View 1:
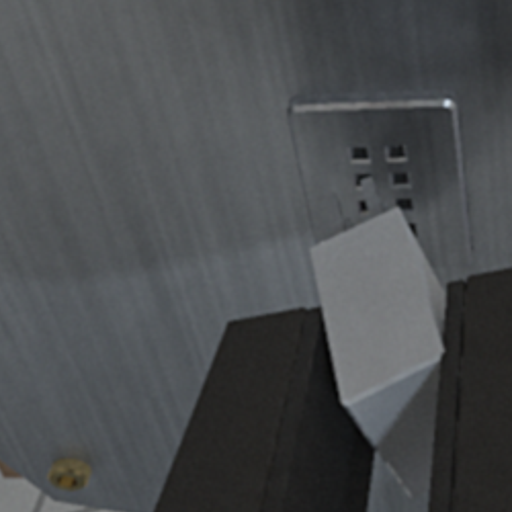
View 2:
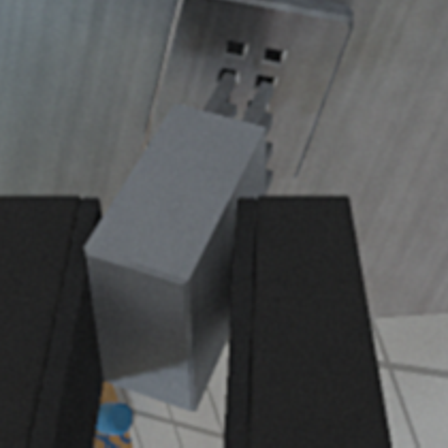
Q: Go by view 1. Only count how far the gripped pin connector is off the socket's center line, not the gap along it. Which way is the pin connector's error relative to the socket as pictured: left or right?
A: Left
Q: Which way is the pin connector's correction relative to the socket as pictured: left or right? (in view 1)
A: Right
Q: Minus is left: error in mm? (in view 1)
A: -0.9 mm
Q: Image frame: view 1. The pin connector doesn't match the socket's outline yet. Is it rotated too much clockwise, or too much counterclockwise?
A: It's rotated too much counterclockwise.
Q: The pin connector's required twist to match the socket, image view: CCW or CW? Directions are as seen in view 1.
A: CW
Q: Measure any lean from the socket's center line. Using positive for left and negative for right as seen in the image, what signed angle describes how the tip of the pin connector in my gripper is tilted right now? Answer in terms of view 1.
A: 18°
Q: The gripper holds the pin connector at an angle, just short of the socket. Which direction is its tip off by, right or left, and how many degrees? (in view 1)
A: Left, 18 degrees
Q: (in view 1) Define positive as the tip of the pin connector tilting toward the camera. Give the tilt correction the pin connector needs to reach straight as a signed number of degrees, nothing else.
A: 5
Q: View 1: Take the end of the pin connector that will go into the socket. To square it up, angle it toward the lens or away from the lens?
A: Toward the lens
